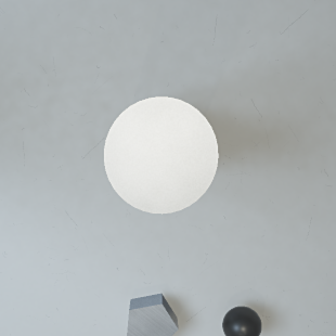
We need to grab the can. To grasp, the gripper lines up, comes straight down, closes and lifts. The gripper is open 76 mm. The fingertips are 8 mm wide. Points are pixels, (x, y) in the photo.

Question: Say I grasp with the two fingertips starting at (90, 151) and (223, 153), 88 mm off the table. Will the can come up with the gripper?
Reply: Yes
